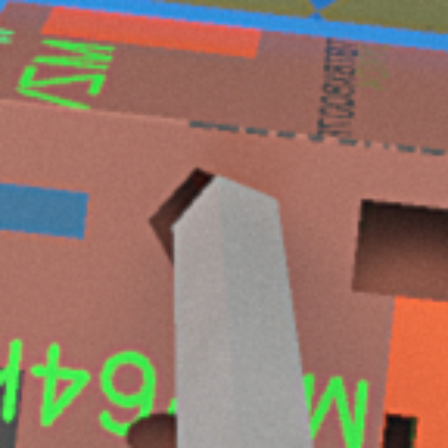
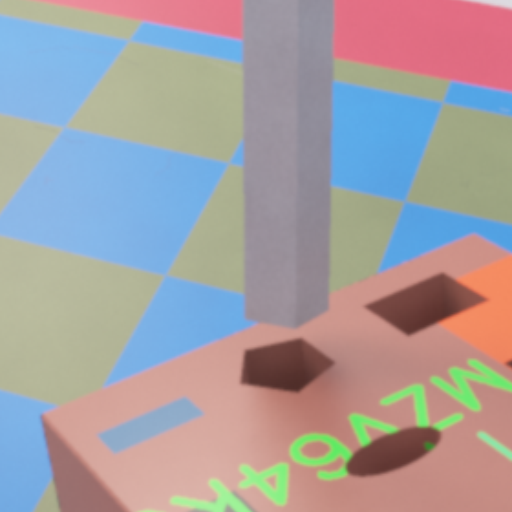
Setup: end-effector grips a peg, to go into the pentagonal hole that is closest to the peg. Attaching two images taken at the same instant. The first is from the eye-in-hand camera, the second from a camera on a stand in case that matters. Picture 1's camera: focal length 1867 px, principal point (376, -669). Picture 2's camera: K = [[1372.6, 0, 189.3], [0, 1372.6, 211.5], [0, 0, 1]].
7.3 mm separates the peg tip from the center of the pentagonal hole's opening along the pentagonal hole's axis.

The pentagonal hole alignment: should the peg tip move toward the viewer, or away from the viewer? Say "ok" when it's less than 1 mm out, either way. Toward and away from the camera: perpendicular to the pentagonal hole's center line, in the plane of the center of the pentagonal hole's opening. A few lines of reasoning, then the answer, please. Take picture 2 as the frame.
Picture 2: tip at (283, 309), pentagonal hole at (283, 364)
Picture 1: tip at (228, 229), pentagonal hole at (208, 227)
Let g be the gap along the axis, d the offset away from picture 2's camera, and s the offset to the right in picture 2
s ≈ 0.8 mm
In picture 2 it looks 8.5 mm out along the axis: 0.83 g + 0.55 d = 8.5
In picture 1 it looks -0.3 mm out along the axis: 0.42 g - 0.83 d + 0.37 s = -0.3
Solving: g = 7.3 mm, d = 4.4 mm
Answer: toward
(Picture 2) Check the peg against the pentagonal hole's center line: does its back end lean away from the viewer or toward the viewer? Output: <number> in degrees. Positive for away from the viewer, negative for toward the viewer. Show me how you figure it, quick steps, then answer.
Tip at (283, 309)
30 mm back along its center line: (284, 124)
If it were straight, that would be at (264, 131)
The difference has a component of 6.6 px away from the viewer
At about 2.77 px/mm, that's 6.6 / 2.77 = 2.4 mm
Its back end leans asin(2.4 / 30) = 5° that way, so its tip points toward the viewer
Answer: 5
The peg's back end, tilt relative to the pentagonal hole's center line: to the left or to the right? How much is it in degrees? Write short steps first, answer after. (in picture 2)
Tip at (283, 309)
30 mm back along its center line: (284, 124)
If it were straight, that would be at (264, 131)
The difference has a component of 20.5 px to the right
At about 6.9 px/mm, that's 20.5 / 6.9 = 3.0 mm
Its back end leans asin(3.0 / 30) = 6° that way, so its tip points to the left
Answer: right, 6°
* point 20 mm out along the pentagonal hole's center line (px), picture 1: (191, 303)
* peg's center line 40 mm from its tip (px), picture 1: (242, 399)
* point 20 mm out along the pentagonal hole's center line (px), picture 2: (271, 251)
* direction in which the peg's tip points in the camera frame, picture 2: [0.02, 0.92, 0.38]
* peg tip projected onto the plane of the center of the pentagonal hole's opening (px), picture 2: (287, 348)
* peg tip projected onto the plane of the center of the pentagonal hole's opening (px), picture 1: (233, 204)
